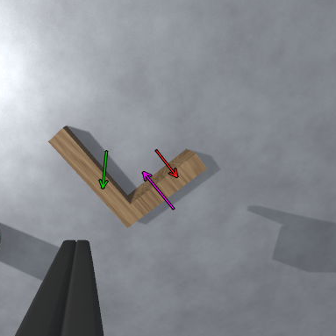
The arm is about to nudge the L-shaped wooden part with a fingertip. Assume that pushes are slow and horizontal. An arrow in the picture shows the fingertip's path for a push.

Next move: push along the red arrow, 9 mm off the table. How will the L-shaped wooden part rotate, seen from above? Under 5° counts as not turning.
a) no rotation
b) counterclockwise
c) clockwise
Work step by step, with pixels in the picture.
The push goes from [156, 150] to [176, 176].
In the picture, it goes mostly down.
The center of mass is at [124, 179].
The push's line passes right of the center of mass.
Pushing down, right of the center of mass, turns it clockwise.
Answer: c
